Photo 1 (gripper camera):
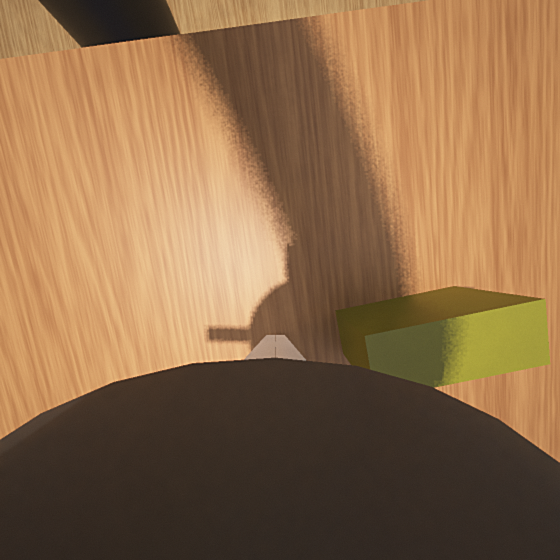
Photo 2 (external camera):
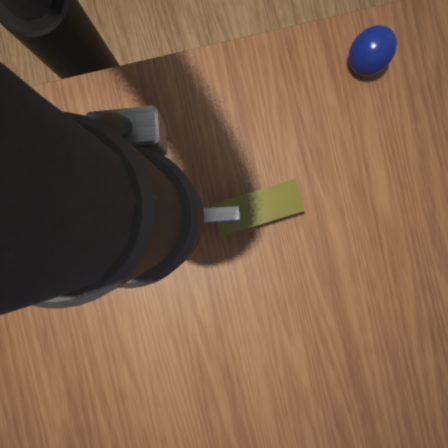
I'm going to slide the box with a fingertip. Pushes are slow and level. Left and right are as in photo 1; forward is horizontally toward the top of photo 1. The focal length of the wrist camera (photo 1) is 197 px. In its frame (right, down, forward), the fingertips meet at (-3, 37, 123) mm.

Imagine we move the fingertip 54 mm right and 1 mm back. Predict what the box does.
It slides along with almost no turn.

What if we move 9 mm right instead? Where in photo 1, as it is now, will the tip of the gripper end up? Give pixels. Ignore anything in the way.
(290, 339)

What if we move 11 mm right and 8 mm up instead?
(294, 345)
